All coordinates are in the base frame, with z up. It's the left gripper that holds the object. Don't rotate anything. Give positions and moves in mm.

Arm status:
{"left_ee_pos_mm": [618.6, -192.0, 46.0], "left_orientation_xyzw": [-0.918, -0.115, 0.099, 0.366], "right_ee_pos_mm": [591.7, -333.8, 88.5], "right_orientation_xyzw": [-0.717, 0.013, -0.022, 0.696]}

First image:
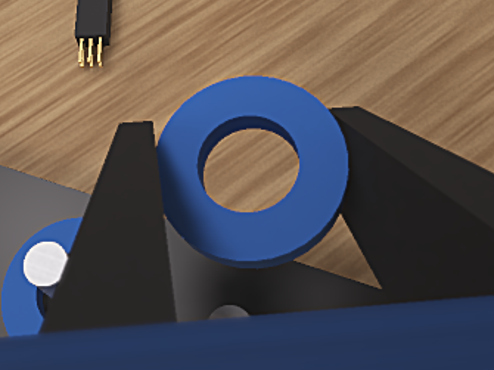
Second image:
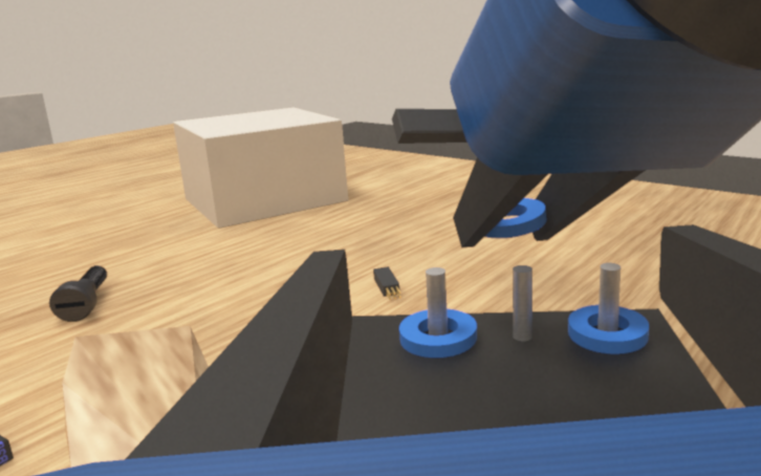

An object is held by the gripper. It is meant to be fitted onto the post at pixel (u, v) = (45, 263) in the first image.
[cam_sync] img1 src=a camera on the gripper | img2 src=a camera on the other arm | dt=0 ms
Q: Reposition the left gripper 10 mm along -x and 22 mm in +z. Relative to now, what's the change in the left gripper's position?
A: [-10.0, 0.0, 22.0]
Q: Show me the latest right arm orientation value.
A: [-0.717, 0.013, -0.022, 0.696]
